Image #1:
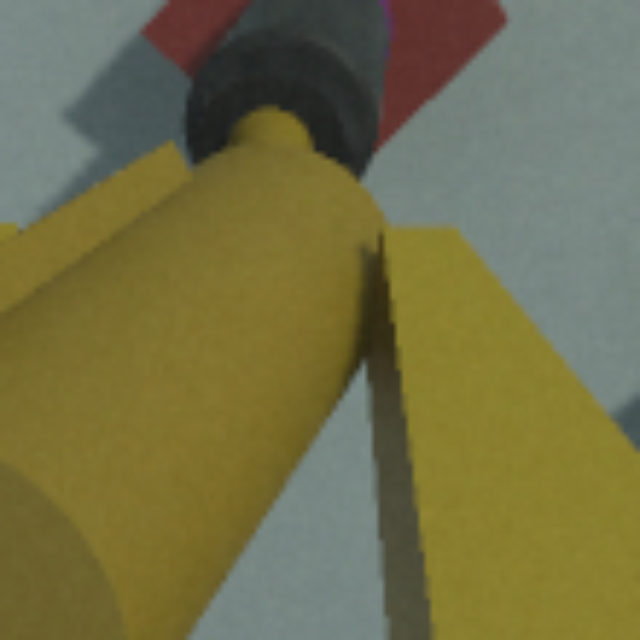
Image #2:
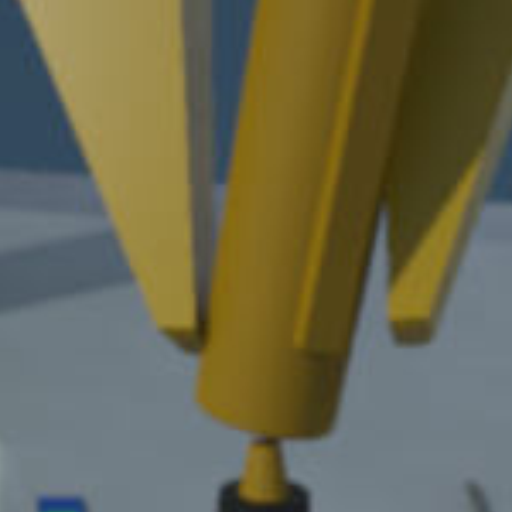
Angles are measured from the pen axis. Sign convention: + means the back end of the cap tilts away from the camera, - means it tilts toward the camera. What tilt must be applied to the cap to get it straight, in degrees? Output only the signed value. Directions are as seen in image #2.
+1.7
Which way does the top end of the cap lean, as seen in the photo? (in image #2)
Right
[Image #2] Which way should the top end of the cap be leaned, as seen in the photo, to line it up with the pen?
Left
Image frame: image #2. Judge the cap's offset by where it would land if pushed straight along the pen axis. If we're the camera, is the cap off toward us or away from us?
away from us
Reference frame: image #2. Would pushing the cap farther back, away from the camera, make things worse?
Yes
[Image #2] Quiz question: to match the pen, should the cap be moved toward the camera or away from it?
Toward it
